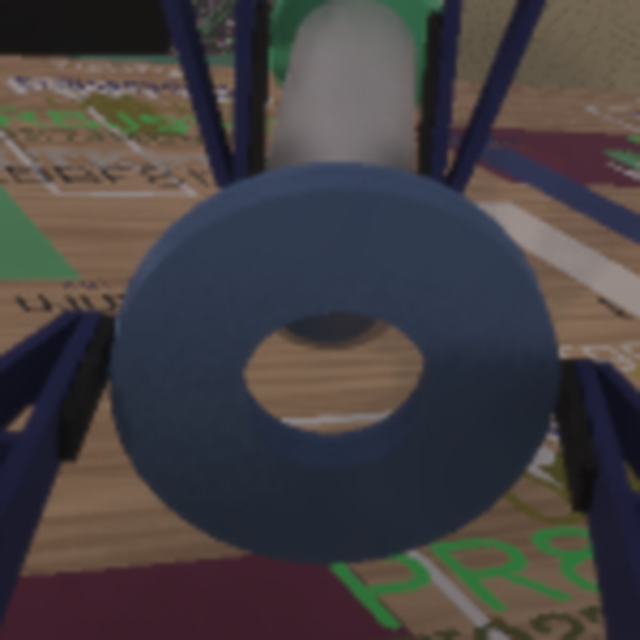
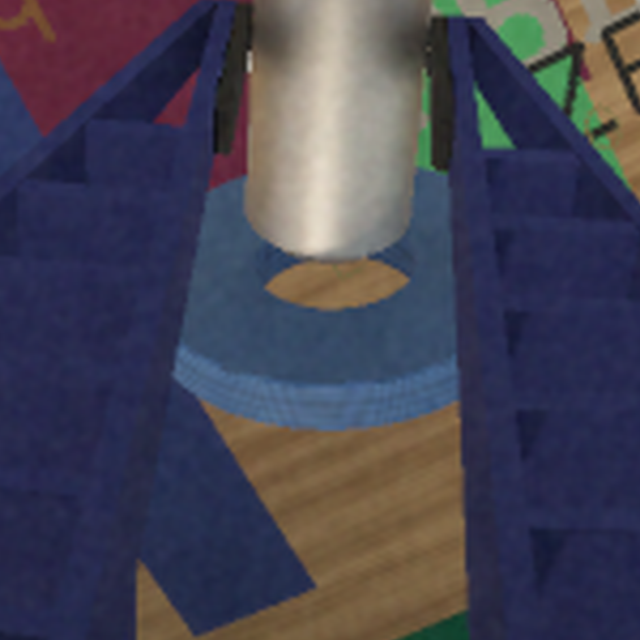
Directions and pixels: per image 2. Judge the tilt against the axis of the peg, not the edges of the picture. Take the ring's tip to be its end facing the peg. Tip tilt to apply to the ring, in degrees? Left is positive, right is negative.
-6°
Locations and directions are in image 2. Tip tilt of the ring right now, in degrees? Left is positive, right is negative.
+6°
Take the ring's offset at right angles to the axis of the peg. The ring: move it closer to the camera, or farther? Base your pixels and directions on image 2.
Closer
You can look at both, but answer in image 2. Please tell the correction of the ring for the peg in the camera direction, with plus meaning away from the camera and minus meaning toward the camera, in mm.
-3.3 mm
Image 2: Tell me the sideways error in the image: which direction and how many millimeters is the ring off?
Right, 1.0 mm
